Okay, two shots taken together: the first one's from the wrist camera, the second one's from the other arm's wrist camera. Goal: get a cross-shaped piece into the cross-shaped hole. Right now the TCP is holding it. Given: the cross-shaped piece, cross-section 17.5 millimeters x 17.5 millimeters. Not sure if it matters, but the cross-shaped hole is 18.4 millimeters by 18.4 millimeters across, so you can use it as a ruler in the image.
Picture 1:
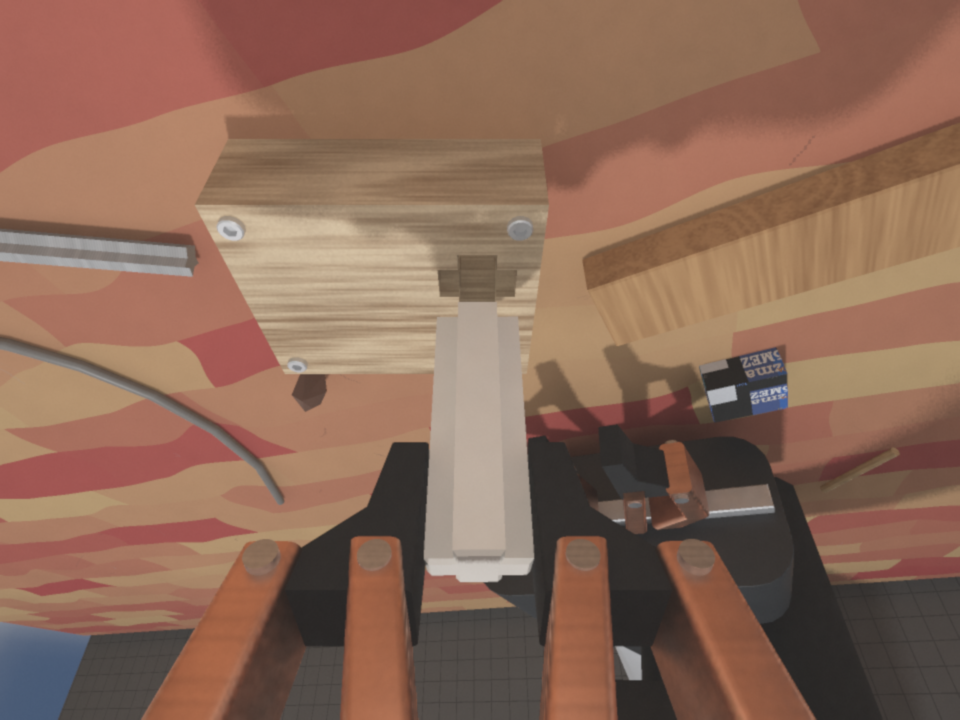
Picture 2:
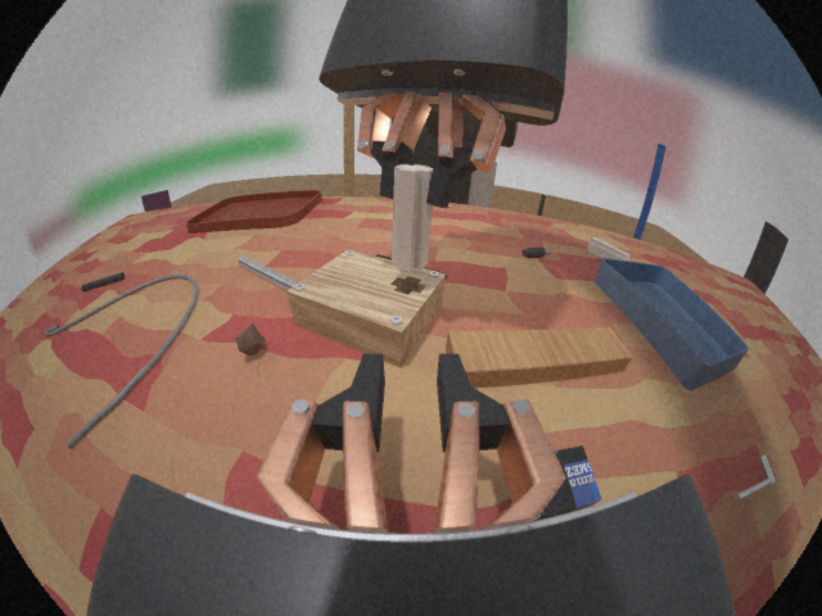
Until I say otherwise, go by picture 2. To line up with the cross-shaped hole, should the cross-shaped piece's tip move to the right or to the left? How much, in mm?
0.1 mm left

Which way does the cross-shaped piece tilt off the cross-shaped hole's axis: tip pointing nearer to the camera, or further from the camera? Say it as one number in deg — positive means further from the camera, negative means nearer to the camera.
0.1

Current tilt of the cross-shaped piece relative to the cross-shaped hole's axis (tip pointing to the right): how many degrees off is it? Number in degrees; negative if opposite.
-0.3

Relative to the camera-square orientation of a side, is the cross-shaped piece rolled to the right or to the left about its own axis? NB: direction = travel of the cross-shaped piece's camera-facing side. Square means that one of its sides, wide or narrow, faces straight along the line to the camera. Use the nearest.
left
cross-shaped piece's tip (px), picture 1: (477, 326)
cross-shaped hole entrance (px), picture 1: (477, 283)
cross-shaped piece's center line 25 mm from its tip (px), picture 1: (478, 425)
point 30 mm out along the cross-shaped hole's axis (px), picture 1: (477, 390)
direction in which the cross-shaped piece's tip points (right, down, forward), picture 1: [-0.01, -0.81, 0.59]
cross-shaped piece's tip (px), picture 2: (409, 264)
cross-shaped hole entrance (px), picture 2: (408, 284)
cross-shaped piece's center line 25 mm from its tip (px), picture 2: (412, 220)
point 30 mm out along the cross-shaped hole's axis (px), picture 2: (410, 234)
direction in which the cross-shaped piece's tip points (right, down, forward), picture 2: [-0.06, 0.81, 0.59]
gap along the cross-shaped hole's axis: 13.0 mm
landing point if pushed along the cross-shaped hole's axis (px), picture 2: (408, 284)
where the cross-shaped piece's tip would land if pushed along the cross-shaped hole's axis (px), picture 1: (477, 283)
